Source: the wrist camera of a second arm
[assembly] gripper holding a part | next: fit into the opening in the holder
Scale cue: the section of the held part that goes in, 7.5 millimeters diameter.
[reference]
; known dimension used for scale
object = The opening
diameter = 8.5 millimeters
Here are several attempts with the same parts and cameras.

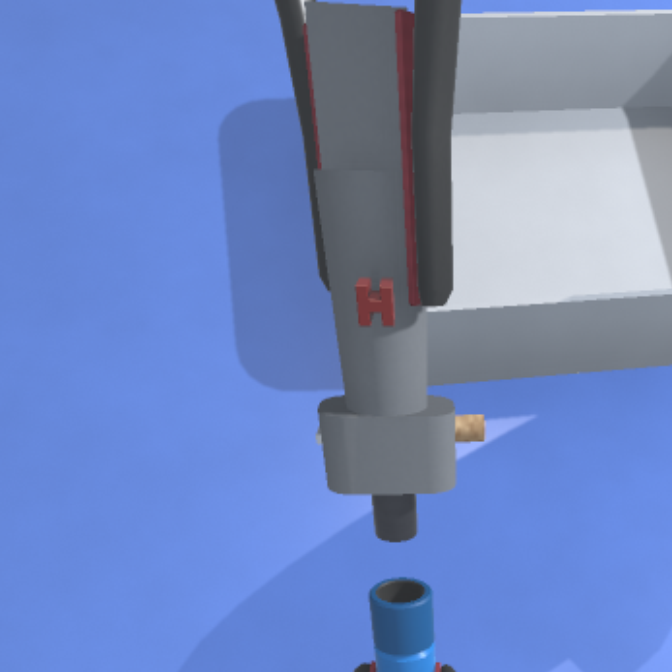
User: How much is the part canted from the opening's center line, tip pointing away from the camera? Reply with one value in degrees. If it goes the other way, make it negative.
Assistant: 0
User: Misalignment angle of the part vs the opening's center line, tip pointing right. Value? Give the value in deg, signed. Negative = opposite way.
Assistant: 0
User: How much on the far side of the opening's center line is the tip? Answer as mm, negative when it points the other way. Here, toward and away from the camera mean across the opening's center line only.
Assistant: 0
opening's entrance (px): [400, 591]

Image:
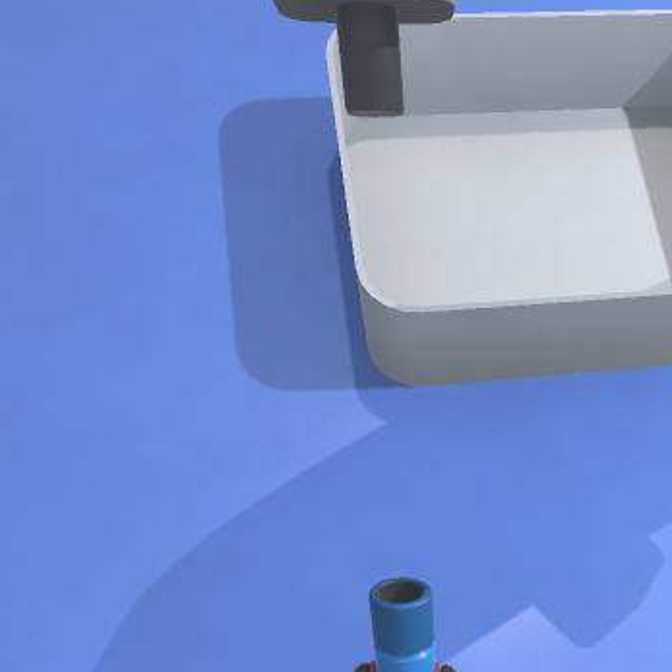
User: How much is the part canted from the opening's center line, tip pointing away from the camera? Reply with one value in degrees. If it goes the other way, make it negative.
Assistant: -2
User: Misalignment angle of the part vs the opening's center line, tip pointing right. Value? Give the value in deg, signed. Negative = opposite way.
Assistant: 2
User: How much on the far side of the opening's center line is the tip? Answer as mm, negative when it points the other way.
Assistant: 1
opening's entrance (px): [400, 591]

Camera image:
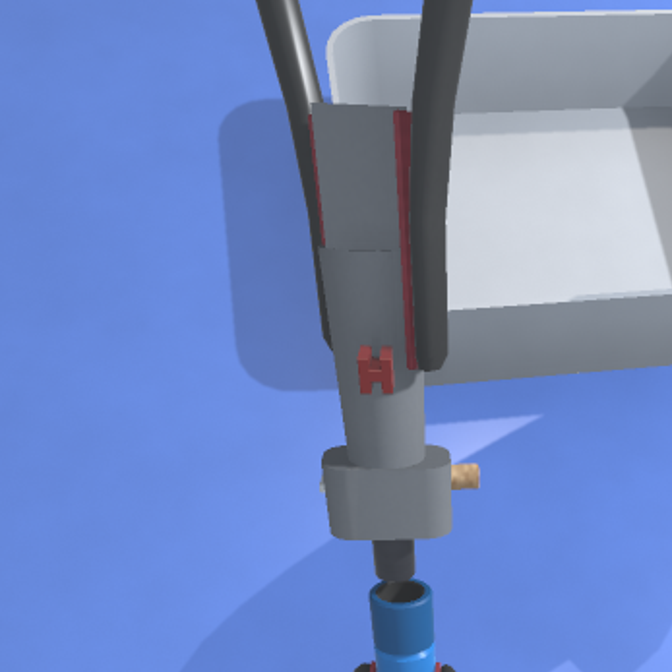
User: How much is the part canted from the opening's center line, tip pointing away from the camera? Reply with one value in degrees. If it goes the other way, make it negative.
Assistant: 0
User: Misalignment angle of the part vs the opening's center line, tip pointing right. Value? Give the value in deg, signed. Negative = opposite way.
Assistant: 0
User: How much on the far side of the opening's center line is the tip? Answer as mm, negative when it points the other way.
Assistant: 1
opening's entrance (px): [400, 591]

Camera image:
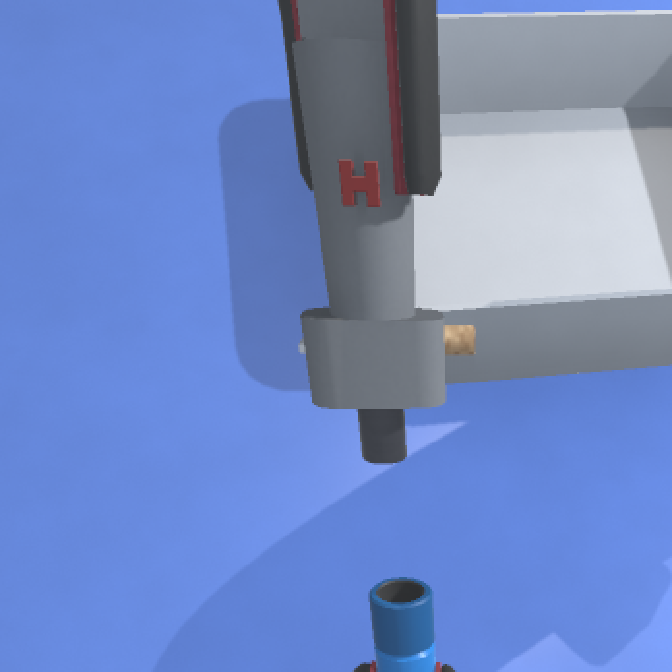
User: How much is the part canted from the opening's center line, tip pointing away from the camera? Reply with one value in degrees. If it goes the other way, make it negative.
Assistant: 0
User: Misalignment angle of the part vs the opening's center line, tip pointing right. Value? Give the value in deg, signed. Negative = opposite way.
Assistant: 0
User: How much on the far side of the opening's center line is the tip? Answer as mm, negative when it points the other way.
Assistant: 4
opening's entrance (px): [400, 591]

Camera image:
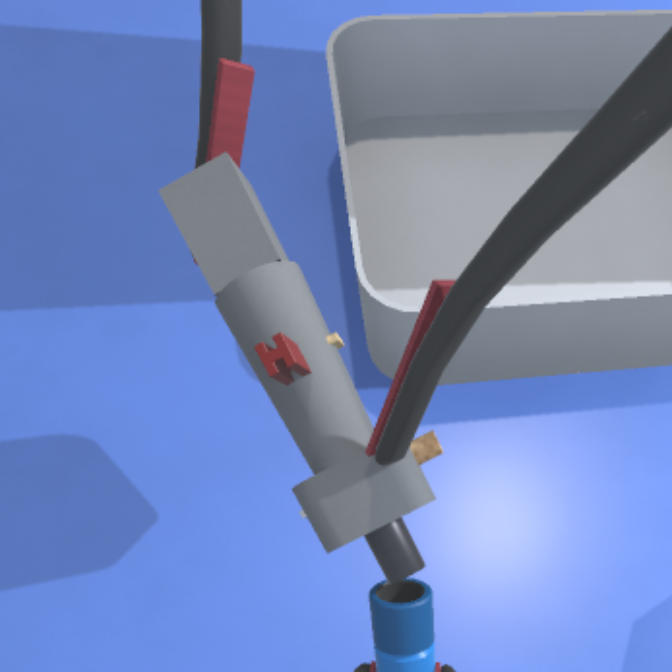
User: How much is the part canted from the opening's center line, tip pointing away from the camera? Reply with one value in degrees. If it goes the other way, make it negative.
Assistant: -22
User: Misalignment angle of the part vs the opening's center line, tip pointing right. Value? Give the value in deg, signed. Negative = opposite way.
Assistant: 24
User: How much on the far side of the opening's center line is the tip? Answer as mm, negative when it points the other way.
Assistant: -2
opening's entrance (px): [400, 591]
